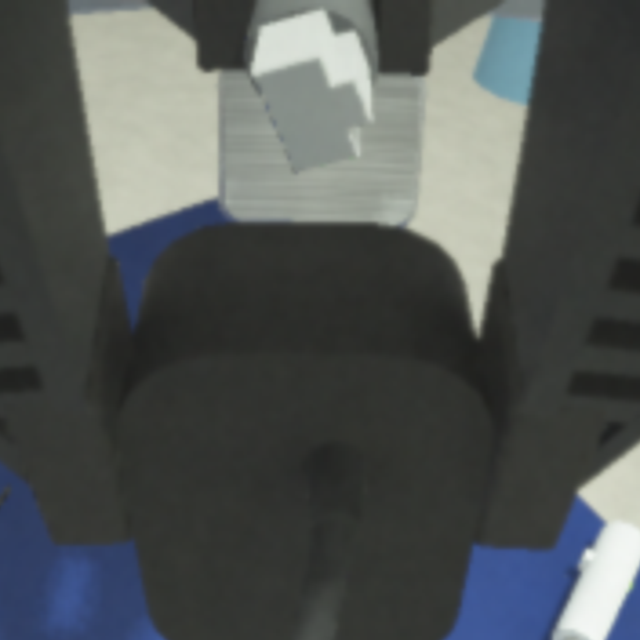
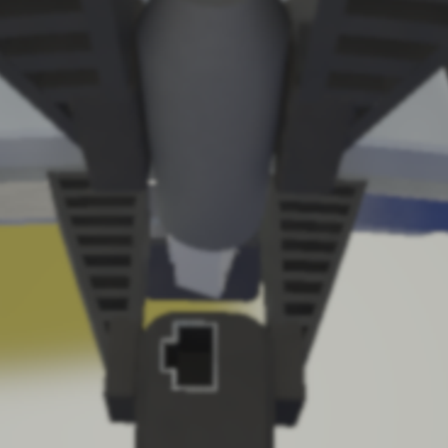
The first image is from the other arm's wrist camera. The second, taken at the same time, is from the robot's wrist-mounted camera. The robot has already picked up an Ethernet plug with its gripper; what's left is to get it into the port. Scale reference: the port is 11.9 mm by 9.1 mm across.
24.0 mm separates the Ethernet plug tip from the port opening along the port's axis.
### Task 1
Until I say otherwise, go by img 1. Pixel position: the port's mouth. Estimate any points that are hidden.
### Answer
(331, 309)
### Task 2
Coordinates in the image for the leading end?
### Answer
(306, 115)
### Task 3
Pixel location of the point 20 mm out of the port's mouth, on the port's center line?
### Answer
(328, 195)
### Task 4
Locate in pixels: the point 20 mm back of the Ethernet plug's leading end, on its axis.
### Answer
(312, 48)
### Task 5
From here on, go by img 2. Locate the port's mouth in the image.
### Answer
(194, 355)
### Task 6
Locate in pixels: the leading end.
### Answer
(211, 259)
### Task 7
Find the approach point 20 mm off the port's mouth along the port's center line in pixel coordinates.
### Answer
(196, 312)
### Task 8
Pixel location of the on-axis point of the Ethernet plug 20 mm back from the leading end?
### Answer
(212, 185)
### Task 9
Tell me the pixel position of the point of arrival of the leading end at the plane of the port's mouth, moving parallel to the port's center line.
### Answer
(206, 319)
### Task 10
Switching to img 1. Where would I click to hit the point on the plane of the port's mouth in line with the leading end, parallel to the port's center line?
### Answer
(306, 236)
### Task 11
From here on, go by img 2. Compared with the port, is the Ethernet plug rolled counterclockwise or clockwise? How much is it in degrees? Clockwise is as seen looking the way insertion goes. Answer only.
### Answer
Clockwise, 19°
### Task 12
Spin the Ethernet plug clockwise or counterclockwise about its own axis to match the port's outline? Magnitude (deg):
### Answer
Counterclockwise, 19°
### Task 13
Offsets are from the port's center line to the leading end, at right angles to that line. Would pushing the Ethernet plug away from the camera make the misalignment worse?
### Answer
Yes
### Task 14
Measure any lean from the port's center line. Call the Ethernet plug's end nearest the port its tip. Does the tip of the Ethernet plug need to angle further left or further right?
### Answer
Further left
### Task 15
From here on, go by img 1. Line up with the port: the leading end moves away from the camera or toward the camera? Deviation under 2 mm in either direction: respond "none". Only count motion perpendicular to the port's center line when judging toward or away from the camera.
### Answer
Away
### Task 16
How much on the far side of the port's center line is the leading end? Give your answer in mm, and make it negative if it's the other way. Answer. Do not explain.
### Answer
-7.0
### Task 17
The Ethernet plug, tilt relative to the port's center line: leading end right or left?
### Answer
Left
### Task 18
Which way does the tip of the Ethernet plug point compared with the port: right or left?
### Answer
Left
